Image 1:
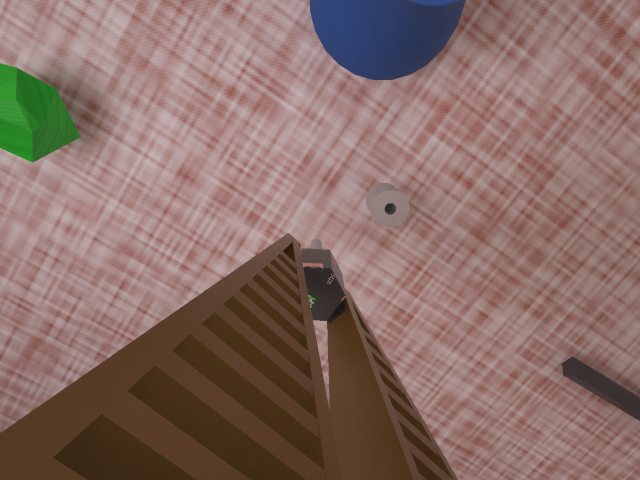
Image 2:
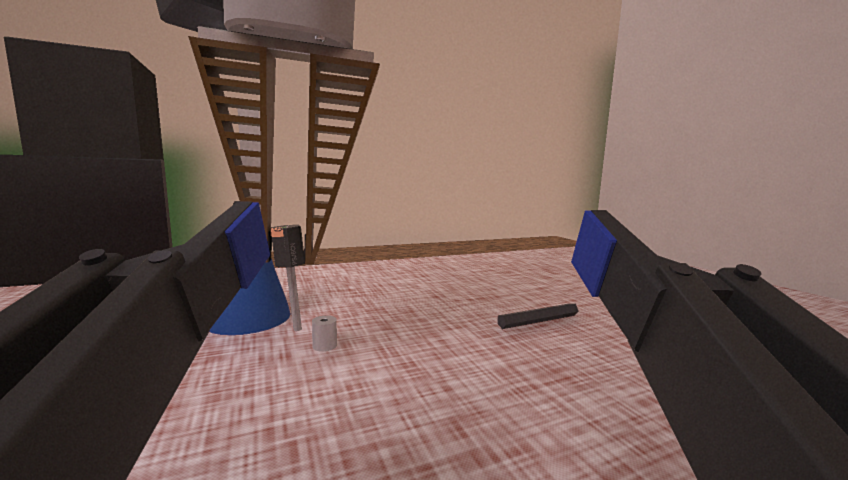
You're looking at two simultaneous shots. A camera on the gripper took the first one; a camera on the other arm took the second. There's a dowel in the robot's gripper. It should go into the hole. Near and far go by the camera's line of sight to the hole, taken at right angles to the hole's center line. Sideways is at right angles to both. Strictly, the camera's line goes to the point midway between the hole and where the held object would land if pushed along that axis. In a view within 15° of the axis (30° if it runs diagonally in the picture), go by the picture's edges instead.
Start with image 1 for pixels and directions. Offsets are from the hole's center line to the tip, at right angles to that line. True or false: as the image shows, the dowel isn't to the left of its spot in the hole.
False
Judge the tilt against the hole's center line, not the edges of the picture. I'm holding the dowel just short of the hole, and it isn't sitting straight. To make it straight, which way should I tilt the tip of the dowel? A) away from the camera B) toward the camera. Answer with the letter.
B
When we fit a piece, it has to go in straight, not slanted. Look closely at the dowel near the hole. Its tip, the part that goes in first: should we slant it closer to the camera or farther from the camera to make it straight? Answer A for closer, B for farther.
A
